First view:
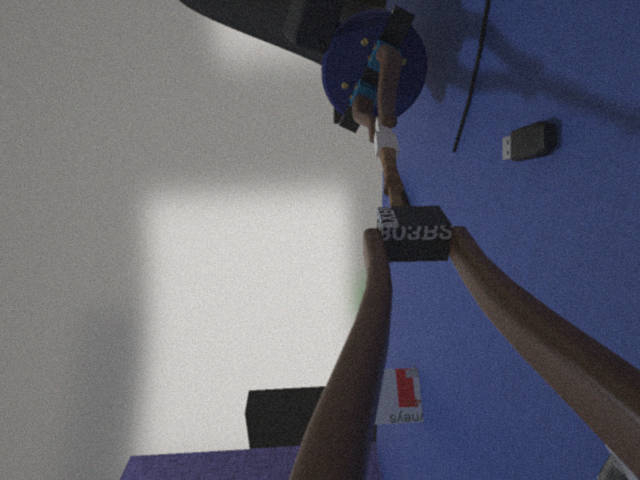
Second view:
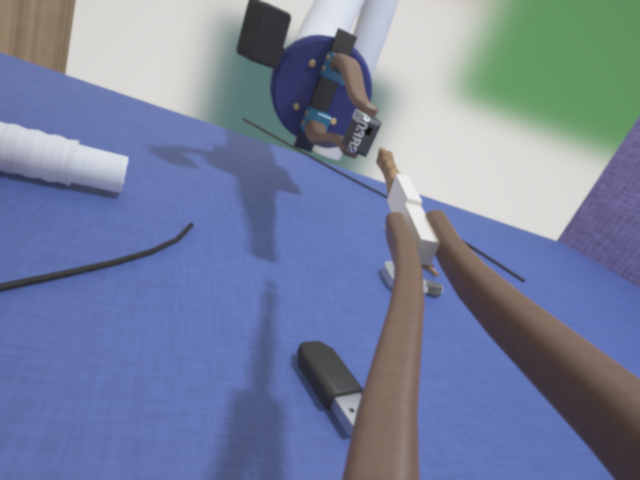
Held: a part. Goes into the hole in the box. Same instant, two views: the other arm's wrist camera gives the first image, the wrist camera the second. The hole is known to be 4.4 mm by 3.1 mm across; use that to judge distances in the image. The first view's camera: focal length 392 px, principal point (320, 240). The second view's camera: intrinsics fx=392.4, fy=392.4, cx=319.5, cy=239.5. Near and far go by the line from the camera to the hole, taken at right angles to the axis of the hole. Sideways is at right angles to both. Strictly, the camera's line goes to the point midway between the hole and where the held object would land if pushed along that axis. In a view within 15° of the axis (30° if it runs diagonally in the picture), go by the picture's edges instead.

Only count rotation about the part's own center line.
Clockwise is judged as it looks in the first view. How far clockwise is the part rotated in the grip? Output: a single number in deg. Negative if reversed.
-17
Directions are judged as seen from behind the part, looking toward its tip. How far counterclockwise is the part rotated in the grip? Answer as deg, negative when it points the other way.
-17
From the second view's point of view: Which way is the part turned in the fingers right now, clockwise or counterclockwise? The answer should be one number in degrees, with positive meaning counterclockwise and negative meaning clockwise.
-17
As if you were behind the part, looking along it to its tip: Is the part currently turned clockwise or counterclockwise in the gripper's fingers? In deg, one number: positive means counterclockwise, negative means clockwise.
-17
